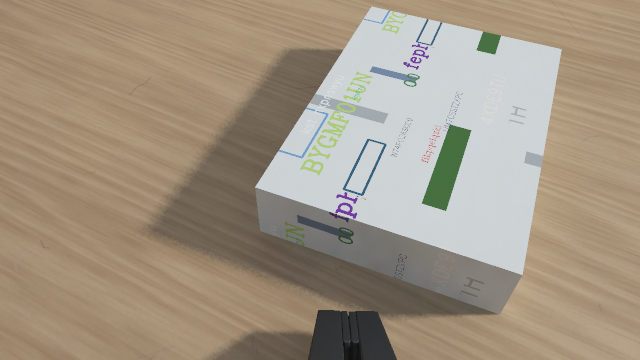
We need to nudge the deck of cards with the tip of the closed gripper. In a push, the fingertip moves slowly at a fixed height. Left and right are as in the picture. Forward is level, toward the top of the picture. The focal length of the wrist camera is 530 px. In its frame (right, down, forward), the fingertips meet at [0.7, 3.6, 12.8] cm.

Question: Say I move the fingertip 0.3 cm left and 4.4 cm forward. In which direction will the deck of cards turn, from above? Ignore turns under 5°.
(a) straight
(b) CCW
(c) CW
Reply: c
